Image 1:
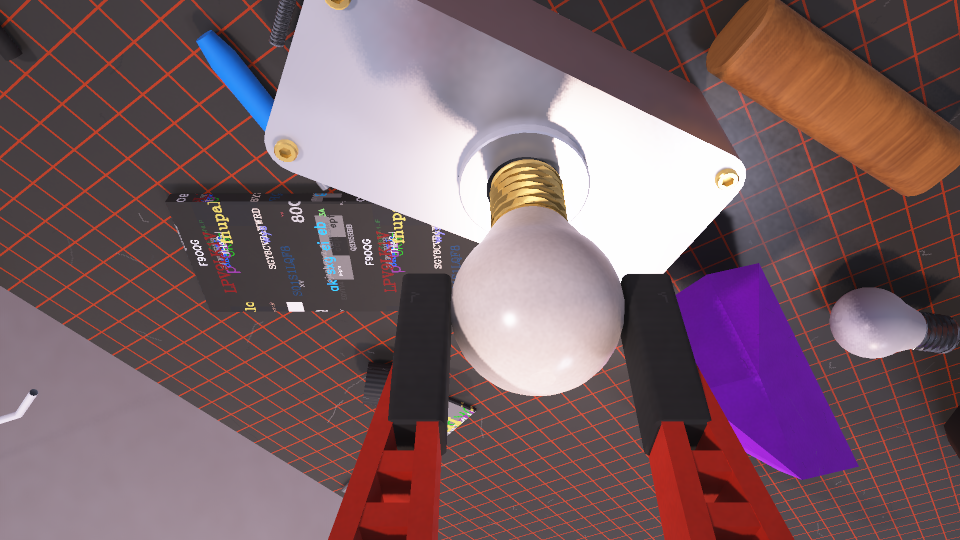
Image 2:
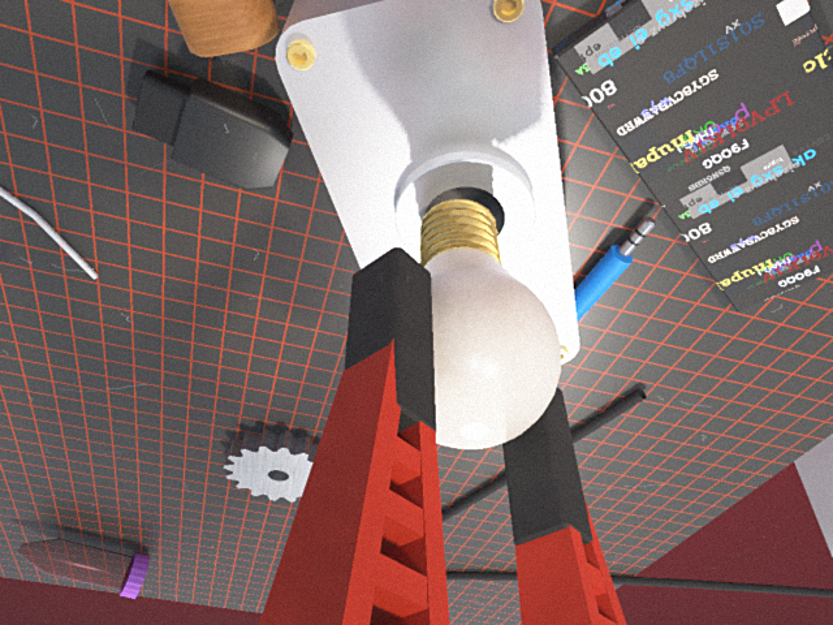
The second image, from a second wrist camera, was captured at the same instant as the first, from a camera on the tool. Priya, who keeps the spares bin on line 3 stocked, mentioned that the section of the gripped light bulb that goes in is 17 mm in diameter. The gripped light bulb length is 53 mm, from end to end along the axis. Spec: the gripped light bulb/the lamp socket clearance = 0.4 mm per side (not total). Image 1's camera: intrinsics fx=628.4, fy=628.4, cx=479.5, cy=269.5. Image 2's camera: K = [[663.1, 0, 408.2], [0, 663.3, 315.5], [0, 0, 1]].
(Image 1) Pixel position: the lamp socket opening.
(524, 189)
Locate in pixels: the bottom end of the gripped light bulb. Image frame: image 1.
(526, 187)
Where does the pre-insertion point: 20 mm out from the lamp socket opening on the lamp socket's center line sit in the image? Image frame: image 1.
(529, 244)
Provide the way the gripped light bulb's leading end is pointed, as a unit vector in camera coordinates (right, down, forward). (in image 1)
[0.00, -0.71, 0.71]
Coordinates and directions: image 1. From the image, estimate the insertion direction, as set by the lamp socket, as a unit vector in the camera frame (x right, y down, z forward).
[0.00, -0.67, 0.74]
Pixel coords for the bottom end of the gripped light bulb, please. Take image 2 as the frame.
(457, 229)
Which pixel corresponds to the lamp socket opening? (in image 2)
(464, 220)
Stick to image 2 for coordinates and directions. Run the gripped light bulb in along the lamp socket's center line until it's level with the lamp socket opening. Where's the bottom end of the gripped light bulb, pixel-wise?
(457, 223)
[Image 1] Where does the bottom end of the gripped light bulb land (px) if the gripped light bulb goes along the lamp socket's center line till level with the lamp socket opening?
(525, 183)
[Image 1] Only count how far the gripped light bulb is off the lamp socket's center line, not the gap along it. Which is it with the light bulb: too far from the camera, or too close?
Too close to the camera, 2 mm.
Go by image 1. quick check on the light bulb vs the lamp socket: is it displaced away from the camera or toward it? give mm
toward the camera, 2 mm
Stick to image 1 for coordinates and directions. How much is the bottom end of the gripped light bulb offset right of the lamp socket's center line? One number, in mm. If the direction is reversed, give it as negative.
0
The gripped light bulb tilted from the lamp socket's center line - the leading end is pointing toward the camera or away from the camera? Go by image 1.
toward
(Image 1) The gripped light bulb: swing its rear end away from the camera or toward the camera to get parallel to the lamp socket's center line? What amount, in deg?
toward, 3°
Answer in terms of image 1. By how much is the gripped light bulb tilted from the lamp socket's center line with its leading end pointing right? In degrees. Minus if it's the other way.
+1
